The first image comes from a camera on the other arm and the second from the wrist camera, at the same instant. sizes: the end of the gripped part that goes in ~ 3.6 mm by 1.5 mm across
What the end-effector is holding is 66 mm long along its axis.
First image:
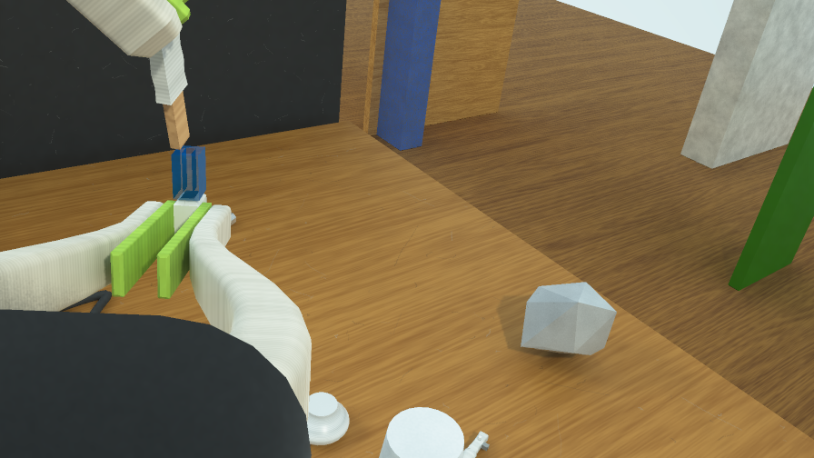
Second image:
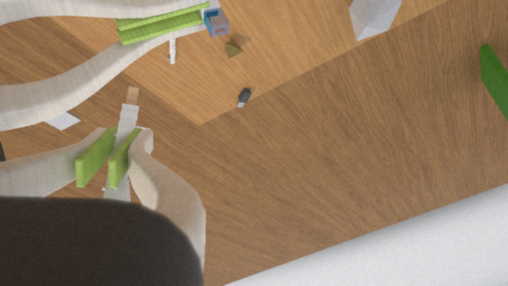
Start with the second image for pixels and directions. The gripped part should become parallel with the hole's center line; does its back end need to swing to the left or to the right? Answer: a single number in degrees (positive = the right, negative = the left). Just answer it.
20.7
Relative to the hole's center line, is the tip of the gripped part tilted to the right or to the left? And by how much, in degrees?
Right, 20.7°
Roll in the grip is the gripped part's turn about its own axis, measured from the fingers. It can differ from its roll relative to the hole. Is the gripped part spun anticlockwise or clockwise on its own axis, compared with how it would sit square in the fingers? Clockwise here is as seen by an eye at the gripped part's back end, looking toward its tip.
Clockwise
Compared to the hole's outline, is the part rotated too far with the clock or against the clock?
with
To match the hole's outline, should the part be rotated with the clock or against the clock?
against
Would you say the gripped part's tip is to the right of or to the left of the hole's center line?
Left
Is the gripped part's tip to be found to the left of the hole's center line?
Yes
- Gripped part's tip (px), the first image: [180, 142]
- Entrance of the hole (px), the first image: [188, 150]
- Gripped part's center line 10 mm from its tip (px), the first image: [170, 84]
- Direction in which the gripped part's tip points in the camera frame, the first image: [-0.09, 0.73, 0.68]
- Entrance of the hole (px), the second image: [220, 30]
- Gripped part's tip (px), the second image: [133, 88]
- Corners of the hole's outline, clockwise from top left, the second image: [215, 29], [225, 27], [225, 31], [215, 33]
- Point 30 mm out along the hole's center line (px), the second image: [249, 87]
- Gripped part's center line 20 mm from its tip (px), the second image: [125, 133]
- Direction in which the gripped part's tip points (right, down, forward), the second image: [-0.02, -0.83, 0.55]
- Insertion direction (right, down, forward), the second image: [-0.38, -0.80, 0.47]
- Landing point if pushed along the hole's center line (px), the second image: [126, 64]
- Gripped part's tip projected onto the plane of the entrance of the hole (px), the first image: [183, 217]
